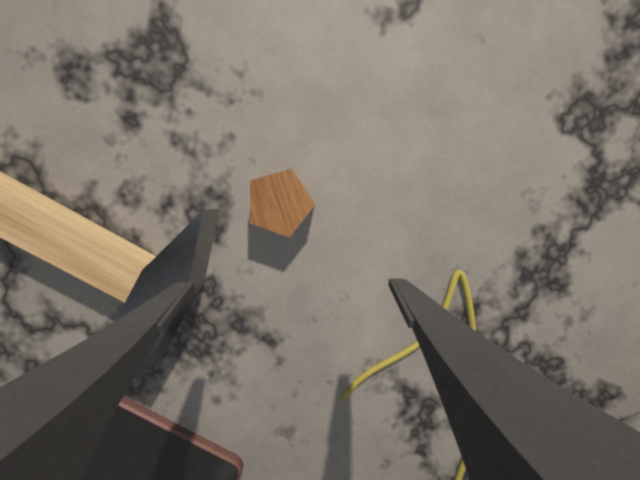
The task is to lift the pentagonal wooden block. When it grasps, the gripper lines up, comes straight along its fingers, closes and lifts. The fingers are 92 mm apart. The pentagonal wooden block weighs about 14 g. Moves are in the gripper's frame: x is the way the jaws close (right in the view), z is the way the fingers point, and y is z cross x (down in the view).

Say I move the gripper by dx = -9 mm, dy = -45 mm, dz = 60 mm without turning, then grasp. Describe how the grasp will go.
It slips out as the fingers close.
